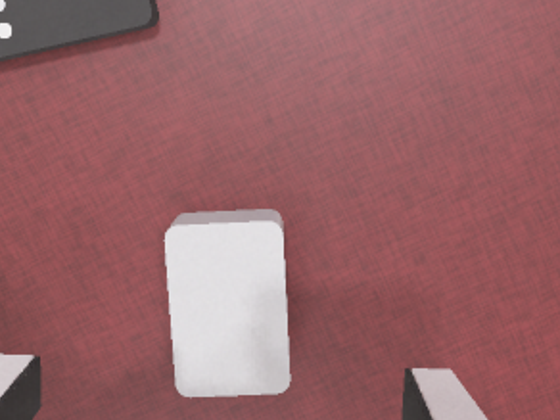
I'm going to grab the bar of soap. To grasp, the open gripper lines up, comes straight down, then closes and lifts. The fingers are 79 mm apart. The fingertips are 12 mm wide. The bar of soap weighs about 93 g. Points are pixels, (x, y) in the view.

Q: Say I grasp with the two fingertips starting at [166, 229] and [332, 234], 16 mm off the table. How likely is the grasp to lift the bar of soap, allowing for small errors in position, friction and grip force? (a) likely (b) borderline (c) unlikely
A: b
